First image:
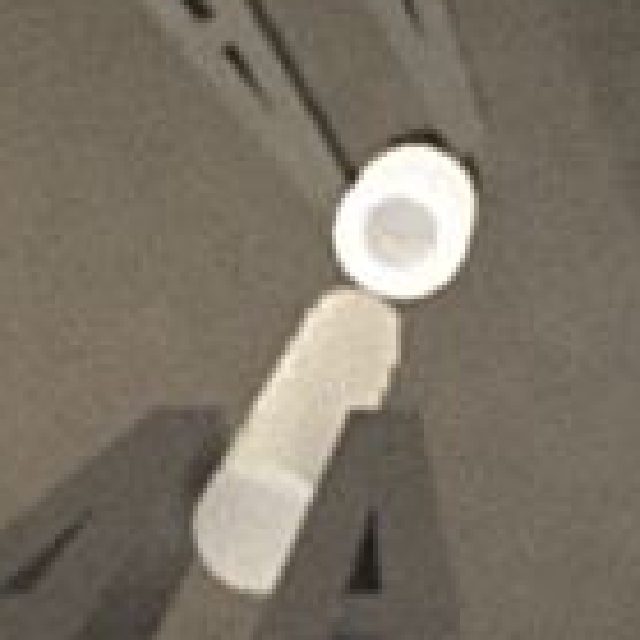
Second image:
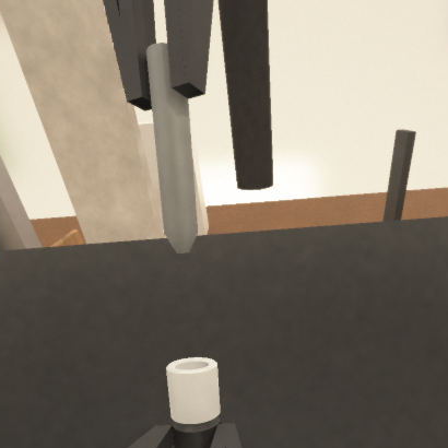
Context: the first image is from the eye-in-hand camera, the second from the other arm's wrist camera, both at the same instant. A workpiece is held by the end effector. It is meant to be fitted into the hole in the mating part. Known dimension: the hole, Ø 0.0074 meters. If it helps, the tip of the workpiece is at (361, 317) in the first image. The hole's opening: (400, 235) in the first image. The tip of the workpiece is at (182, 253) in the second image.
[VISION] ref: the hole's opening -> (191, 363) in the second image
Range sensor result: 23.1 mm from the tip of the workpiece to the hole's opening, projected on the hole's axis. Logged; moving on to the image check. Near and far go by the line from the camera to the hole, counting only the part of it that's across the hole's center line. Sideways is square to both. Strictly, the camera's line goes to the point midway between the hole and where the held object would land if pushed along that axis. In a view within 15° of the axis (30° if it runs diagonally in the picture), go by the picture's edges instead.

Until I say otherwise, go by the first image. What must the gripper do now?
It's lined up and straight, so slide it straight in.
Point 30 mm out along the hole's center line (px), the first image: (346, 349)
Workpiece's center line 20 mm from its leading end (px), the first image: (311, 423)
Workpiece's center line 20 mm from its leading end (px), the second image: (173, 141)
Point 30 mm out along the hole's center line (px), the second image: (179, 216)
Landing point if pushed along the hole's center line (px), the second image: (191, 363)
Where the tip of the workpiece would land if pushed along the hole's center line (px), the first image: (400, 236)
